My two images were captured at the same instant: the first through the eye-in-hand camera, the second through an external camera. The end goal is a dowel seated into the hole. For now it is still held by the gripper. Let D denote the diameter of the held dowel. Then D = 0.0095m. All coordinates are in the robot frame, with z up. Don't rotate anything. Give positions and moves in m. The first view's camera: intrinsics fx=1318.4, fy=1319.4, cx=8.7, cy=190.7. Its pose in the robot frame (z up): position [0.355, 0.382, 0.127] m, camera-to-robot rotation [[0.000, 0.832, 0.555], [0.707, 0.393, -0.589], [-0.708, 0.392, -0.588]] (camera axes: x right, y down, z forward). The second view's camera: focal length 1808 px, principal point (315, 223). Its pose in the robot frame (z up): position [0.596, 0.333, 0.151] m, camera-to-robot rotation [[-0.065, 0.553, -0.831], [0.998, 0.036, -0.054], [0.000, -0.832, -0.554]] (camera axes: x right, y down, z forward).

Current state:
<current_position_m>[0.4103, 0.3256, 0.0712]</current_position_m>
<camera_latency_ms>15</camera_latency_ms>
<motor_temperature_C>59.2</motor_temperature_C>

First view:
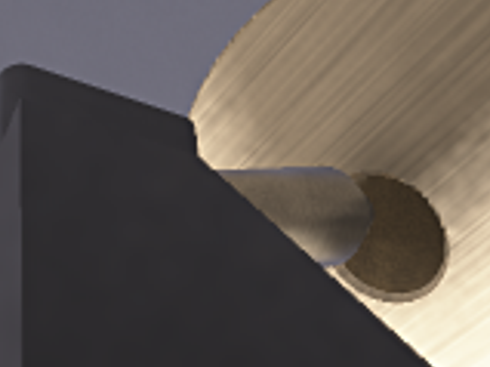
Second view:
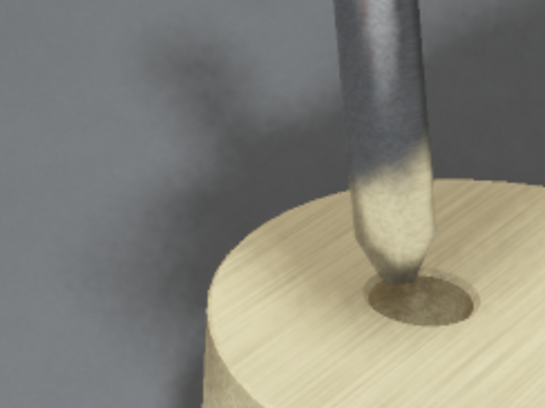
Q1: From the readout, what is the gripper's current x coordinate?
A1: 0.4103 m

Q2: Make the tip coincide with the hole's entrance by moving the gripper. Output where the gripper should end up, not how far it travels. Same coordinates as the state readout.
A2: [0.4122, 0.3282, 0.0705]
